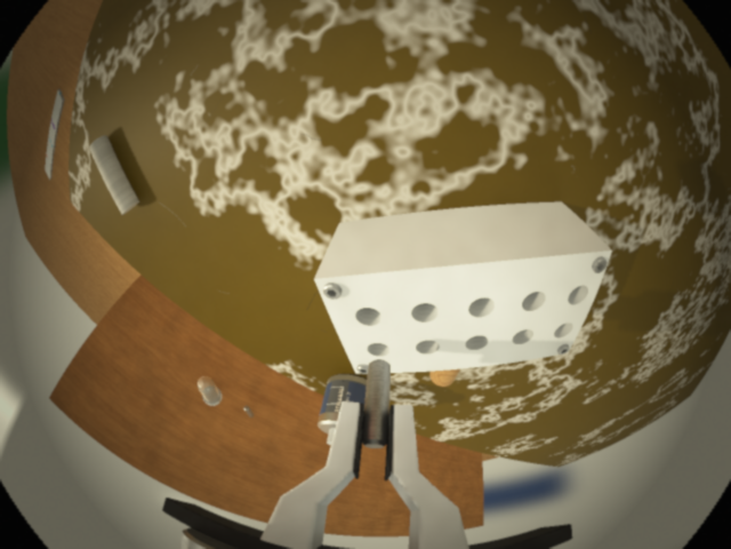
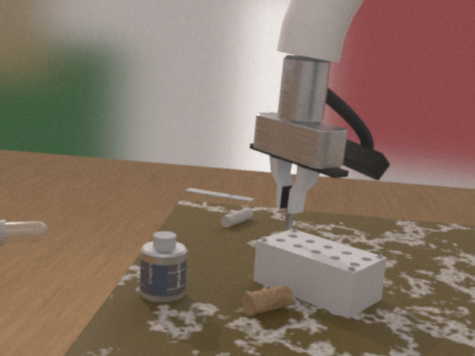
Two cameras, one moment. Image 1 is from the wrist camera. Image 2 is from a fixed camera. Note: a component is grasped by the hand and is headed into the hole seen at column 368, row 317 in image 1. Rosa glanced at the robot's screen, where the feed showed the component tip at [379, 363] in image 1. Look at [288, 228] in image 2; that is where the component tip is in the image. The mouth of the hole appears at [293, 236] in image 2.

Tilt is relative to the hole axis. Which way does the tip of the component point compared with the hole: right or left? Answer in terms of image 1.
Left
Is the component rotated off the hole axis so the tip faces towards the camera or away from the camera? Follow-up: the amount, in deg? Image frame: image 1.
0°
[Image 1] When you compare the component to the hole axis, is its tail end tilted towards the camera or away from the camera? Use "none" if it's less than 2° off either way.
none
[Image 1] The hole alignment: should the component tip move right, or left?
Left
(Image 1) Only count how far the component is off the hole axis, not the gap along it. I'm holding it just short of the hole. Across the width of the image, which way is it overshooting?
To the right.
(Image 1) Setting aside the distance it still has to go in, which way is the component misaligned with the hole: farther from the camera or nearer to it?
Farther
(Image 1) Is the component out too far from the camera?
Yes
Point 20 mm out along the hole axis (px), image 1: [361, 360]
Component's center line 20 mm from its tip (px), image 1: [376, 410]
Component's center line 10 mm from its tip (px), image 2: [289, 219]
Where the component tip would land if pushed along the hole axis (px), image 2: [287, 239]
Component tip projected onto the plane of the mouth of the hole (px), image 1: [382, 339]
